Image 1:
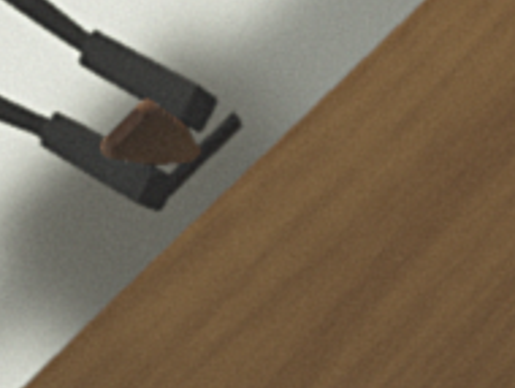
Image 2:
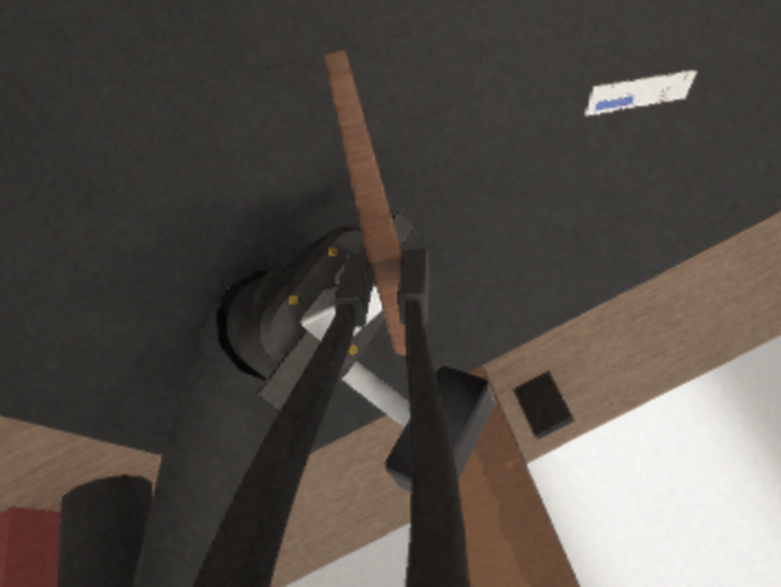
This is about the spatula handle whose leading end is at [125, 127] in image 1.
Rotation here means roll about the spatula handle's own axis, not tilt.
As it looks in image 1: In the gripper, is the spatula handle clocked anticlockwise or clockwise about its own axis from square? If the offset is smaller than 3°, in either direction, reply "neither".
Clockwise
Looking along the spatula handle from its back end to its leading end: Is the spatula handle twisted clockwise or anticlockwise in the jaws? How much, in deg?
Anticlockwise, 18°
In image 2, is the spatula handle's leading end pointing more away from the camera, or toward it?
Away
